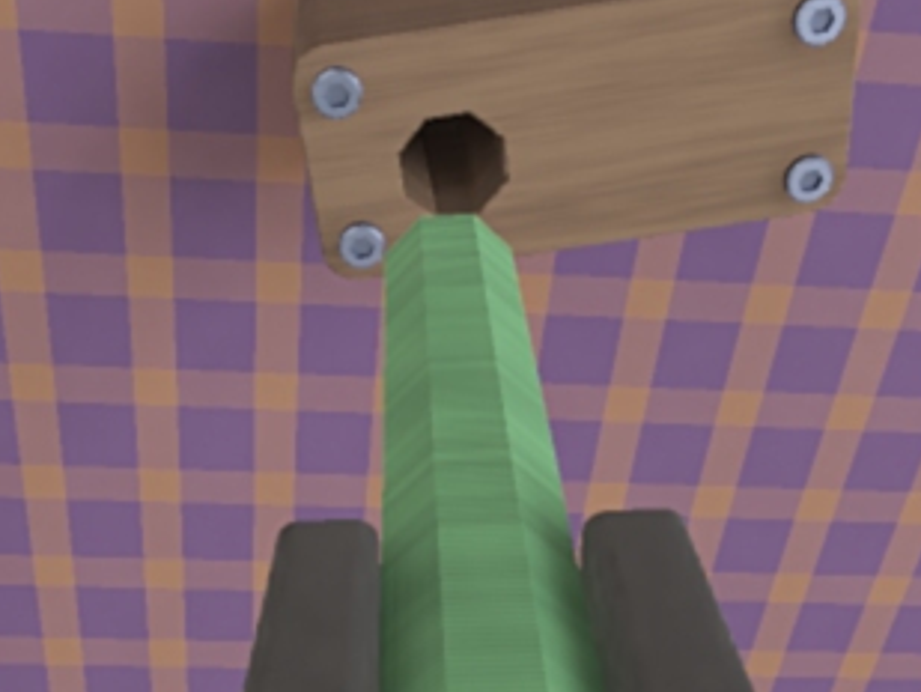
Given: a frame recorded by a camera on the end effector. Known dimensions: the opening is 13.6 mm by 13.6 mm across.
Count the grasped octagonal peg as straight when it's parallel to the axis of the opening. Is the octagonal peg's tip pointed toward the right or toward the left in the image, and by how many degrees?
Toward the right, 2.2°

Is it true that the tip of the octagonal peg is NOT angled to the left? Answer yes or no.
yes

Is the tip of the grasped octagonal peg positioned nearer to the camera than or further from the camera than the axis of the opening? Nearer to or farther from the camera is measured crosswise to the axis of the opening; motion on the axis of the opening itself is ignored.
nearer

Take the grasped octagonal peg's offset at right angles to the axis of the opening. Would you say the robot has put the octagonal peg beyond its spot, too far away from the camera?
No

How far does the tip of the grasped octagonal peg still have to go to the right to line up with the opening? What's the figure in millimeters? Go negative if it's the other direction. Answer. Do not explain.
3.3

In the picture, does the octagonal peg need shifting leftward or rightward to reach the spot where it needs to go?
It needs shifting rightward.

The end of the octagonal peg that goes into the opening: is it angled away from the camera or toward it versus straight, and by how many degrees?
Away from the camera, 3.4°

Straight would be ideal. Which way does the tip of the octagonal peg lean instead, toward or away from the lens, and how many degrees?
Away from the lens, 3.4°

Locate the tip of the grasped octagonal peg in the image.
(448, 275)

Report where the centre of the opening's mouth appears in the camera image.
(453, 167)

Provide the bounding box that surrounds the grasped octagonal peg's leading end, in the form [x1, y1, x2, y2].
[385, 215, 510, 333]

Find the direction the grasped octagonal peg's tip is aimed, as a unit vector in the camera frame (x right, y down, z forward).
[-0.01, -0.55, 0.83]

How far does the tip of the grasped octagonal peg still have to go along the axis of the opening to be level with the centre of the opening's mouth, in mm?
33.5 mm

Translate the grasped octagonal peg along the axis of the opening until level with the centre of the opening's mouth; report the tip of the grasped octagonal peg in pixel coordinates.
(425, 160)

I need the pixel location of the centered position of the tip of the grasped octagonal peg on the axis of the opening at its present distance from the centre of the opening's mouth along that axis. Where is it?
(481, 282)

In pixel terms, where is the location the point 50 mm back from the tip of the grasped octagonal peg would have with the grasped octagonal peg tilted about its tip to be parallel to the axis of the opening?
(507, 572)
